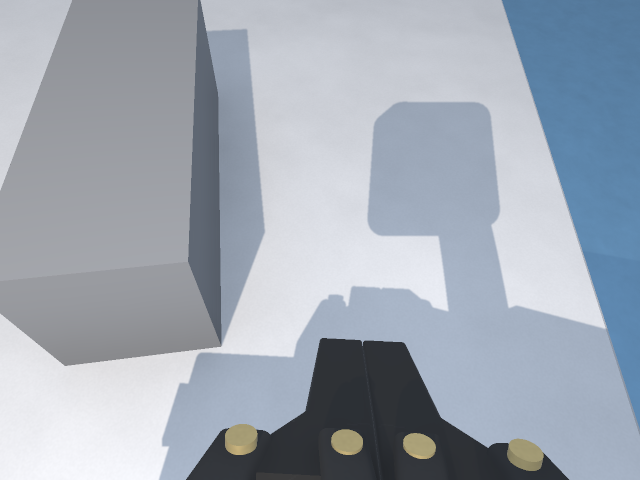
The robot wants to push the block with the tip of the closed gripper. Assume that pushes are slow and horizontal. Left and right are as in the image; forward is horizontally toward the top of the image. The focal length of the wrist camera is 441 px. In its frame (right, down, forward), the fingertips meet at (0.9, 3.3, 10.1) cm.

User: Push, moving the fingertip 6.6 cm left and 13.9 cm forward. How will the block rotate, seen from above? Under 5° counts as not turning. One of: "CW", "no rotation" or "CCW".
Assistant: CCW

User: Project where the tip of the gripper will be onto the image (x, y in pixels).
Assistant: (182, 43)

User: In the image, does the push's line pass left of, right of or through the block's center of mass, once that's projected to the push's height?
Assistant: Right of it
